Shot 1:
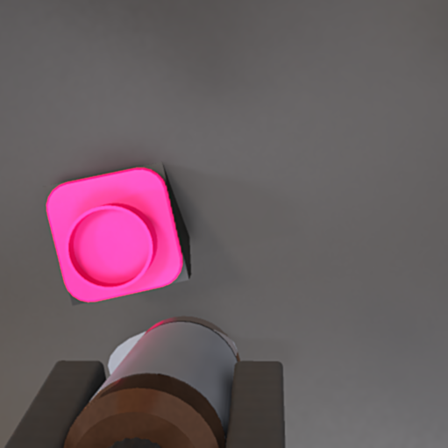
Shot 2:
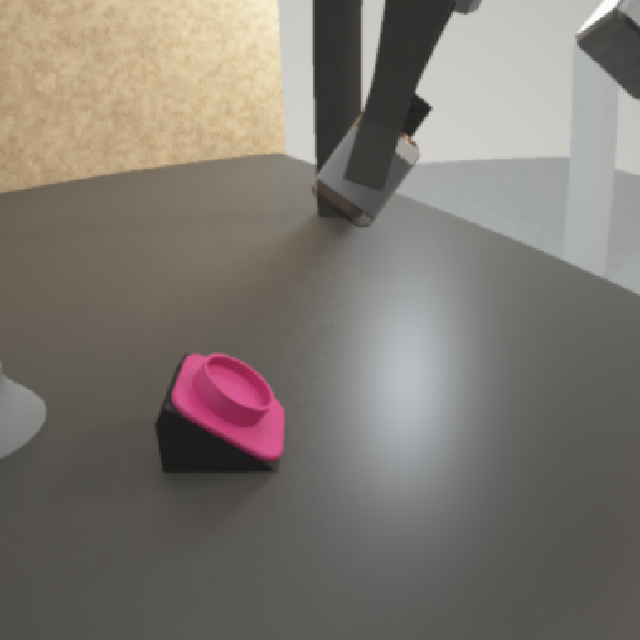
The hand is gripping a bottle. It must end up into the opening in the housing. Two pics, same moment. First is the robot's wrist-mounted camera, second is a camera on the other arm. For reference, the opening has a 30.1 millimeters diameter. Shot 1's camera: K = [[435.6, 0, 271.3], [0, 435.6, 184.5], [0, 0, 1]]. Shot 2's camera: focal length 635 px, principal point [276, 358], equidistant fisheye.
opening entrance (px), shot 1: [109, 248]
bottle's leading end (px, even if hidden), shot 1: [188, 365]
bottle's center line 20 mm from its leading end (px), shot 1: [158, 429]
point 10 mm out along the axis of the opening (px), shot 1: [100, 254]
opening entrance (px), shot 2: [239, 381]
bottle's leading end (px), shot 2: [336, 210]
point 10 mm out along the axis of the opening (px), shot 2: [253, 362]
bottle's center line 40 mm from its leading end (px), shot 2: [414, 102]
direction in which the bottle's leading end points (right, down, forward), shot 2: [-0.56, 0.77, 0.30]
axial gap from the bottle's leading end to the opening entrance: 84.0 mm
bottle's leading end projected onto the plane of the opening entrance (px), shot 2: [194, 412]
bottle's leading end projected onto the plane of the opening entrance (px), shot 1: [214, 263]

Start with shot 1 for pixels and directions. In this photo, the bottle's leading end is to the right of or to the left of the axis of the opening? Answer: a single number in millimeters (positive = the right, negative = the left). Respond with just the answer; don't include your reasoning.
39.9

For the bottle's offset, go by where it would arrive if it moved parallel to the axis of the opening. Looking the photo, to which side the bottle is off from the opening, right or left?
Right

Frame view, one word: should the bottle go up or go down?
up

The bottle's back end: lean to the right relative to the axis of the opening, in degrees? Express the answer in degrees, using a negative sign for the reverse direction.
-6

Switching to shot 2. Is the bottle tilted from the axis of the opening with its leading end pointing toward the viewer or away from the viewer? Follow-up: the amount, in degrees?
toward, 6°

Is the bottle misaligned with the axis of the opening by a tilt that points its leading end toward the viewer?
yes
